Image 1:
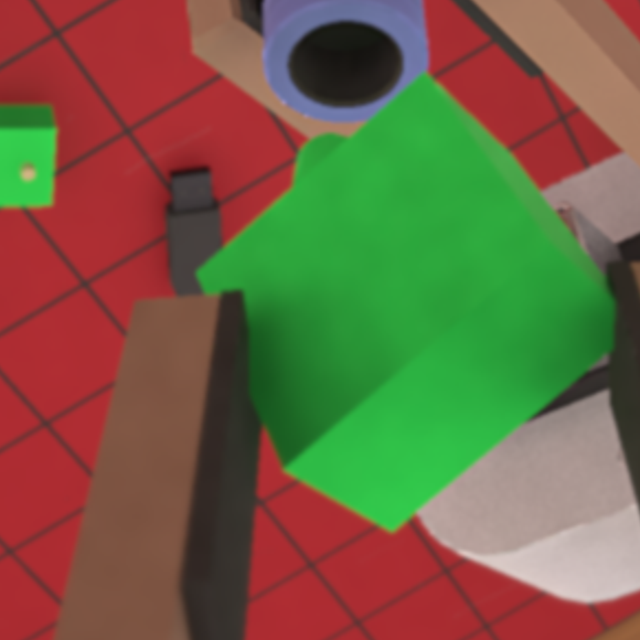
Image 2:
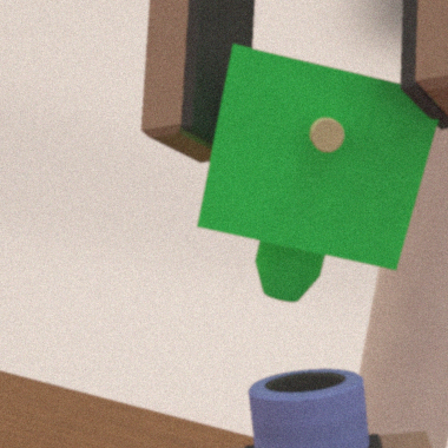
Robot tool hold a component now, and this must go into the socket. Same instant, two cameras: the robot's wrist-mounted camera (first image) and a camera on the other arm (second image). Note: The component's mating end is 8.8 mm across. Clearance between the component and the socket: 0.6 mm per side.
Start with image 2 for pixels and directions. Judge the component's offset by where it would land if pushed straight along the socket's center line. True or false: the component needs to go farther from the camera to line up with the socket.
False

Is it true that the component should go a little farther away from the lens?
No

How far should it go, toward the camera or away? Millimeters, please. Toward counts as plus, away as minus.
+1.1 mm

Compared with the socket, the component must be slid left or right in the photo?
Right

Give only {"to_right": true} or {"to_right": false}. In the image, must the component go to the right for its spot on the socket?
{"to_right": true}

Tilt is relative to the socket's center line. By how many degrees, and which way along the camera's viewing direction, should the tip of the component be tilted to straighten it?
8° toward the camera

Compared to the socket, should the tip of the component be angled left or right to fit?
Right.

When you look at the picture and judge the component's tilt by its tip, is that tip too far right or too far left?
The tip is too far left.
